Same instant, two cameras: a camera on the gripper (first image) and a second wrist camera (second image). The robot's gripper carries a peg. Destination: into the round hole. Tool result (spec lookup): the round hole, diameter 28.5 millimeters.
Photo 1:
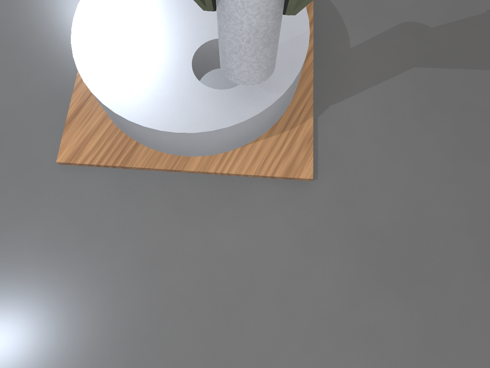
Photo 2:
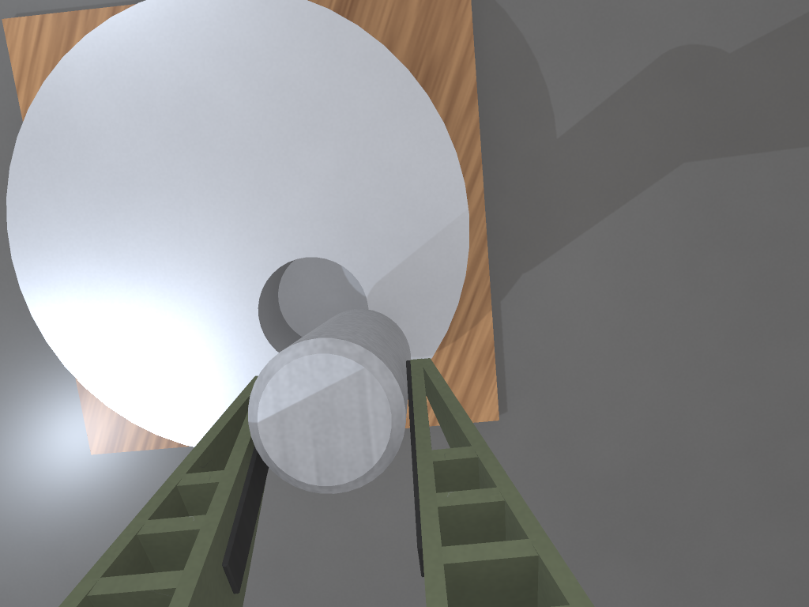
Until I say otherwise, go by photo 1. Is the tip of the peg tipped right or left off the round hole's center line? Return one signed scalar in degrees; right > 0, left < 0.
0
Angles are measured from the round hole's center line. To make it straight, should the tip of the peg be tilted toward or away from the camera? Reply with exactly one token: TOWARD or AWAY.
AWAY
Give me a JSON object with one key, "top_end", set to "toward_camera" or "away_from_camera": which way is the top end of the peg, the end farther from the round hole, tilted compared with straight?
{"top_end": "away_from_camera"}
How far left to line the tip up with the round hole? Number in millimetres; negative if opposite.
11.6
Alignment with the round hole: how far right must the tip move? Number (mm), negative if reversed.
-11.6
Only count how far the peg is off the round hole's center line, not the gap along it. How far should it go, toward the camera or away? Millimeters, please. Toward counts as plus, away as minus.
-10.6 mm
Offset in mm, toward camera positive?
10.6 mm
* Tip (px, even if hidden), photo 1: [247, 66]
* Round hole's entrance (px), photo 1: [221, 63]
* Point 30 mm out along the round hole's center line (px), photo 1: [219, 14]
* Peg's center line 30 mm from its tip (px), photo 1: [249, 5]
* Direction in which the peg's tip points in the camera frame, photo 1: [-0.01, 0.39, 0.92]
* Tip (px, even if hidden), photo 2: [361, 357]
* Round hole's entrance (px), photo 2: [313, 312]
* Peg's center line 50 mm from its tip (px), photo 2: [327, 414]
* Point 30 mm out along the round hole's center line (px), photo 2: [289, 340]
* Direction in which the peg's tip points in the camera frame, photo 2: [0.04, -0.08, 1.00]
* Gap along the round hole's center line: 12.2 mm
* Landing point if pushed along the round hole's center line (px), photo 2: [365, 344]
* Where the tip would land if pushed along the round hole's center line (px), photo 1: [246, 82]
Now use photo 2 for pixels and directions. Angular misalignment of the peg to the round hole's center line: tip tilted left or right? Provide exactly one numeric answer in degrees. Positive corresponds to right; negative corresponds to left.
1
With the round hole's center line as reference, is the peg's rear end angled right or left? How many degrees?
Left, 1°
